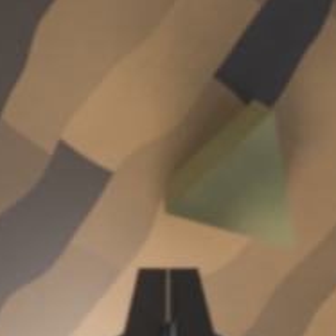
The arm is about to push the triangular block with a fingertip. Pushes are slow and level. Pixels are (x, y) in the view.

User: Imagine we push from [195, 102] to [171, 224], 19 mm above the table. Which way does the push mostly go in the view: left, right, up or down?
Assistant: down

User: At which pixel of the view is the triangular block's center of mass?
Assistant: [237, 179]

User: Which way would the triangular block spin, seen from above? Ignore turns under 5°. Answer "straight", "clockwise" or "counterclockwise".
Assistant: counterclockwise
